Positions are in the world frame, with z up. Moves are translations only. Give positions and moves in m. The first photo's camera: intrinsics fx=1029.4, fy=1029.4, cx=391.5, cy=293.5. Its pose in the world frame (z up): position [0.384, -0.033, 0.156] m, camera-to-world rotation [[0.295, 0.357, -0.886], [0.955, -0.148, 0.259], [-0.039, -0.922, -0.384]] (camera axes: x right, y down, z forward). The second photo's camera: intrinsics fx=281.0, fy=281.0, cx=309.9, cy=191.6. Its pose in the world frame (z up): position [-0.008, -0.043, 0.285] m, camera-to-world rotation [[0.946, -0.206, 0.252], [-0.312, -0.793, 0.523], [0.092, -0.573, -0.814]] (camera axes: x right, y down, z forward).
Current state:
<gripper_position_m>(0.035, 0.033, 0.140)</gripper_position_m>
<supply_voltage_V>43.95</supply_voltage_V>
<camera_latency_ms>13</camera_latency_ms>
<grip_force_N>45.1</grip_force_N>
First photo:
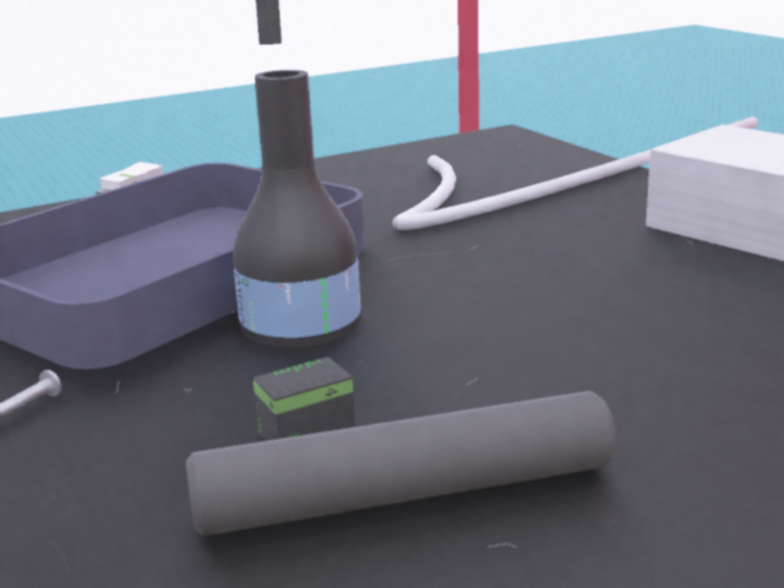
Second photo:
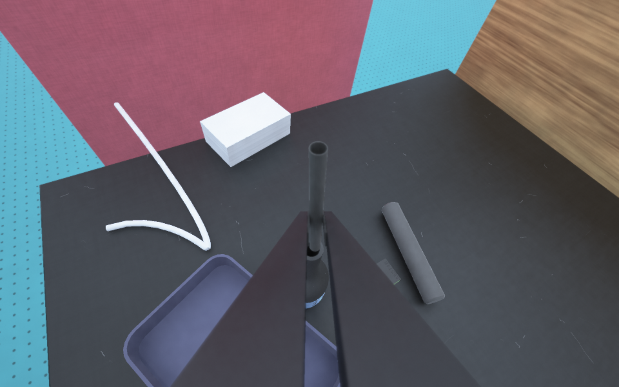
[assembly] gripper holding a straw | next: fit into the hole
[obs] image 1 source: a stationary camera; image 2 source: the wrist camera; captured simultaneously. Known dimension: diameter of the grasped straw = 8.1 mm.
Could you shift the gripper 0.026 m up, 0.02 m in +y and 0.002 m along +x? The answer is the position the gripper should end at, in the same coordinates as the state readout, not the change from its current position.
(0.037, 0.053, 0.166)
